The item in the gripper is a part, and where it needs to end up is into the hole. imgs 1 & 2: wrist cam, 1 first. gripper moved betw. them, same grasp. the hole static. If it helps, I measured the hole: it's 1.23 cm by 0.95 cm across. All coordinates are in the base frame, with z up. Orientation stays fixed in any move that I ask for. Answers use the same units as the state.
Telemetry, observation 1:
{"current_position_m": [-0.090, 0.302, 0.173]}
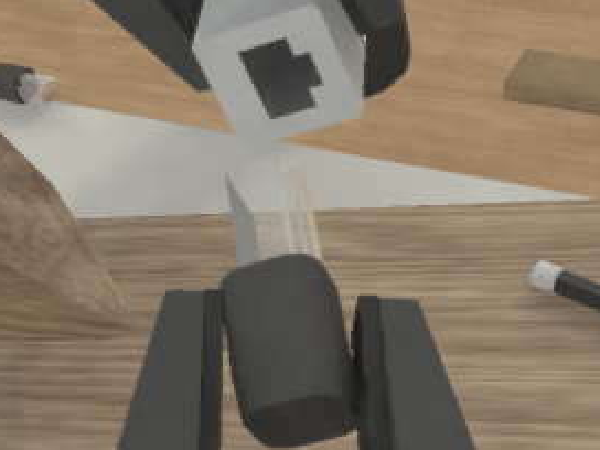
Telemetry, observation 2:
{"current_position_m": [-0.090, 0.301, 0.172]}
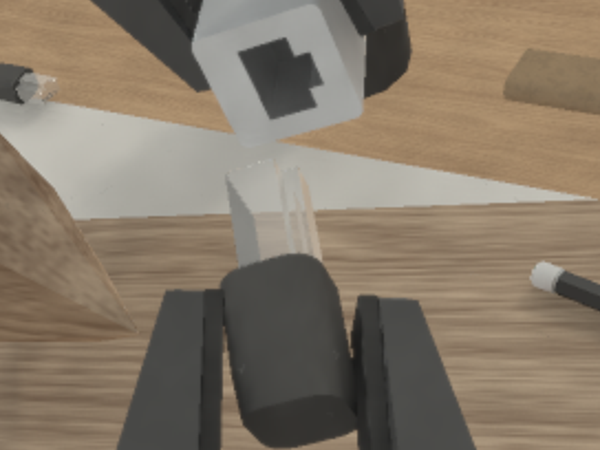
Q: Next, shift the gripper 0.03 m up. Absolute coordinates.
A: [-0.090, 0.301, 0.202]
